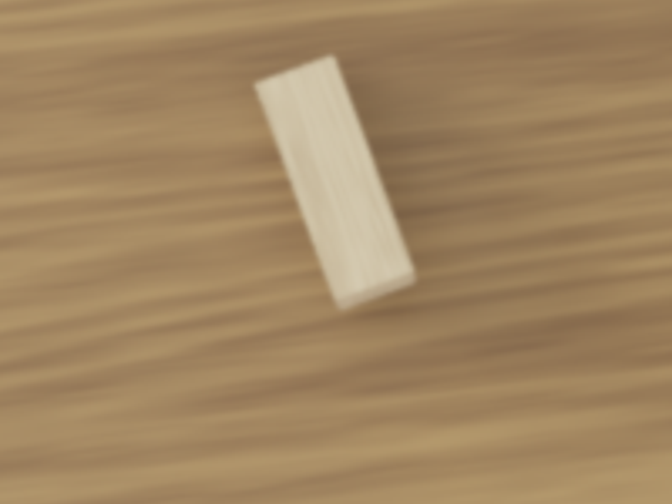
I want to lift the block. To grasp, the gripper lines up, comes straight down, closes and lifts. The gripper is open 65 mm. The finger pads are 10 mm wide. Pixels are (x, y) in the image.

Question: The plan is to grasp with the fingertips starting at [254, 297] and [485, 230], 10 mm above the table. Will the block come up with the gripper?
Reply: Yes.
